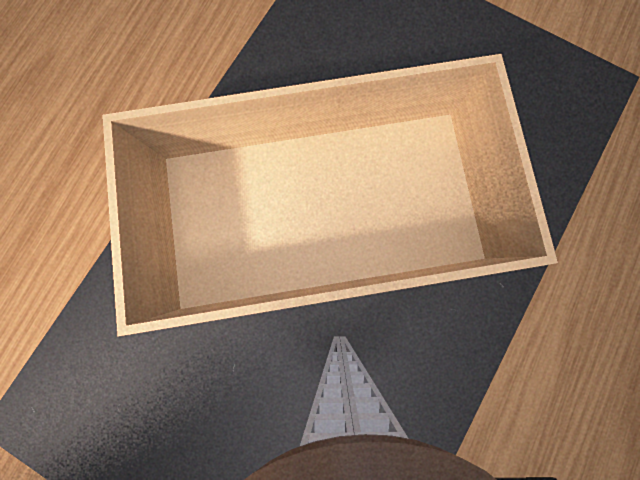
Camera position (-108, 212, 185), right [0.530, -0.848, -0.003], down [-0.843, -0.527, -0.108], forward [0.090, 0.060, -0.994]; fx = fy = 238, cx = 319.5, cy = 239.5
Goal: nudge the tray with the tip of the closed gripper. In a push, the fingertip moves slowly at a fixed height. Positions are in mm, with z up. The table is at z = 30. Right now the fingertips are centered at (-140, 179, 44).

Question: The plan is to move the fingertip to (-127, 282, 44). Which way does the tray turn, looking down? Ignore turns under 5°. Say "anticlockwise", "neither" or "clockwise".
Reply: clockwise

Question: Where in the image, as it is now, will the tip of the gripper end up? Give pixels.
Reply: (205, 232)

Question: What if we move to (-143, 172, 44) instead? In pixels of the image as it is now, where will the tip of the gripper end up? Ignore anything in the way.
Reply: (348, 357)

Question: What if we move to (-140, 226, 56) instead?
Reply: (267, 304)
